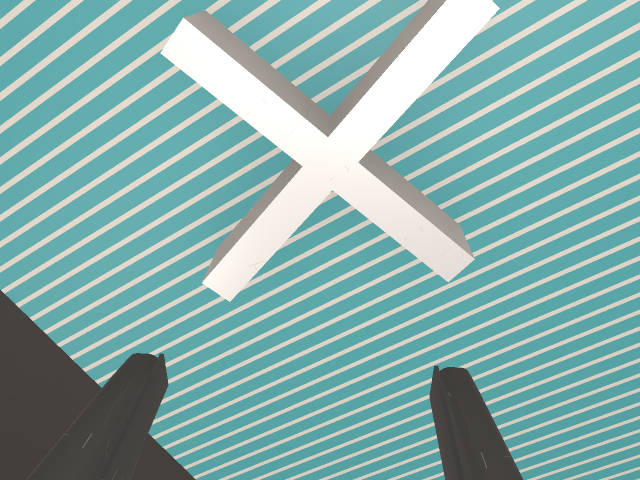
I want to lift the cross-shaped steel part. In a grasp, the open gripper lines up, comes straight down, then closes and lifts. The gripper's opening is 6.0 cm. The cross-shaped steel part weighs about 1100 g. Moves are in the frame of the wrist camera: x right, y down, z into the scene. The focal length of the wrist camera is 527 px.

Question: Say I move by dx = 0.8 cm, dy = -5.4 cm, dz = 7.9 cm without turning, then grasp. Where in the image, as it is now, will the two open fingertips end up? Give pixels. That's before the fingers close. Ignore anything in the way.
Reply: (248, 173) and (407, 179)

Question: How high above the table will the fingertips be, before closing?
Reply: 4.0 cm

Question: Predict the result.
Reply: The fingers miss it, and close on air.

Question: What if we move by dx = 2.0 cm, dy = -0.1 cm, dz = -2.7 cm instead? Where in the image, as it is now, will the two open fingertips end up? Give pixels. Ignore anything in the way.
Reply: (233, 402) and (578, 418)

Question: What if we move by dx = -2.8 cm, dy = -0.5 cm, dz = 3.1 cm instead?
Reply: (101, 324) and (310, 333)
